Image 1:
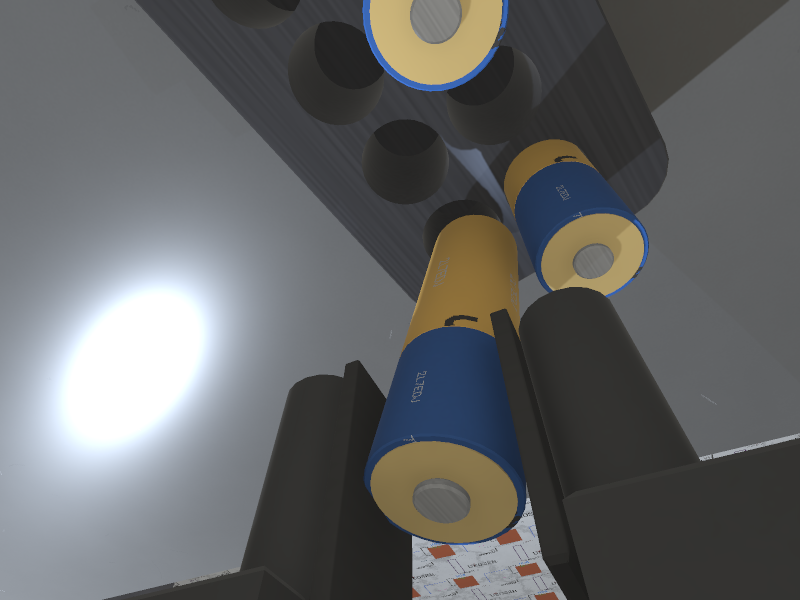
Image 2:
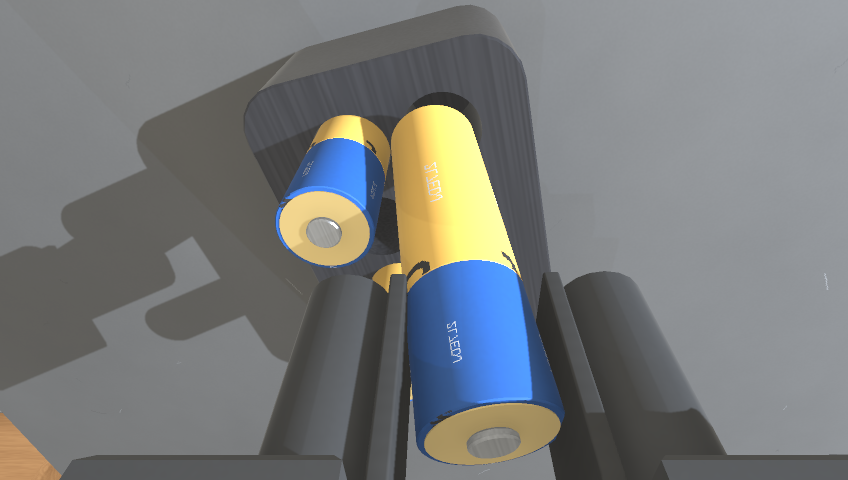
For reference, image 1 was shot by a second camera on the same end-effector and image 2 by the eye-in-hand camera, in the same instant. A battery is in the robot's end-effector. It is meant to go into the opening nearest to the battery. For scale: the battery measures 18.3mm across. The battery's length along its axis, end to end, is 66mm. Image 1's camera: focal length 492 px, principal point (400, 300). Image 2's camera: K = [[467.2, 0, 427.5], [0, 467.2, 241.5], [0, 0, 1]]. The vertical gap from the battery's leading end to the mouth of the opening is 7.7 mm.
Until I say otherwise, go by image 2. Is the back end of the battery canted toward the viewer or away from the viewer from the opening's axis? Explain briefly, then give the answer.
If it were straight, the battery would be seen about 24° from end-on
It's seen about 33° from end-on
Its back end leans 33 - 24 = 9° away from the viewer, so its leading end points toward the viewer
Answer: Away
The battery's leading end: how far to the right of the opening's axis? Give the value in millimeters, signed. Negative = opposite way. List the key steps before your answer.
Leading end at (432, 142), opening at (441, 132)
Gap along the axis ≈ 7.7 mm
Pushed straight in, it lands at (432, 128)
Its miss has a component of 8.8 px to the left
Scale that way ≈ 4.3 px/mm
Offset = 8.8 / 4.3 = 2.0 mm
Answer: -2.0
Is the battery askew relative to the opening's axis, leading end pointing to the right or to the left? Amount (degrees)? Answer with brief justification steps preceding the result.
Leading end at (432, 142)
50 mm back along its center line: (471, 333)
If it were straight, that would be at (429, 299)
The difference has a component of 43.1 px to the right
At about 7.28 px/mm, that's 43.1 / 7.28 = 5.9 mm
Its back end leans asin(5.9 / 50) = 7° that way, so its leading end points to the left
Answer: Left, 7 degrees
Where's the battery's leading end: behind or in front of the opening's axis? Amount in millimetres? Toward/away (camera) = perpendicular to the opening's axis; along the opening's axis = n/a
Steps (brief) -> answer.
Image 2: leading end at (432, 142), opening at (441, 132)
Image 1: leading end at (475, 253), opening at (462, 236)
Let g be the gap along the axis, d the offset away from image 2's camera, and s the offset to the right in image 2
s ≈ -2.0 mm
In image 2 it looks 2.2 mm out along the axis: 0.39 g + 0.92 d + 0.02 s = 2.2
In image 1 it looks 4.1 mm out along the axis: 0.48 g - 0.86 d + 0.17 s = 4.1
Solving: g = 7.7 mm, d = -0.8 mm
Answer: In front, 0.8 mm
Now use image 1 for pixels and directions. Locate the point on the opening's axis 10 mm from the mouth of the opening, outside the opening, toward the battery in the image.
(466, 258)
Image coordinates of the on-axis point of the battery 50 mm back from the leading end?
(454, 404)
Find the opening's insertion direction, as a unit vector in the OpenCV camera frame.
[0.02, -0.58, 0.81]
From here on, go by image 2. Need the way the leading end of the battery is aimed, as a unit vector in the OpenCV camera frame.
[-0.10, -0.70, 0.71]
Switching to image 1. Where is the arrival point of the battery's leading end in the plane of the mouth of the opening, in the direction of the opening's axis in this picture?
(471, 236)
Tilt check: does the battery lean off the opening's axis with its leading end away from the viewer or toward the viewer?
Away
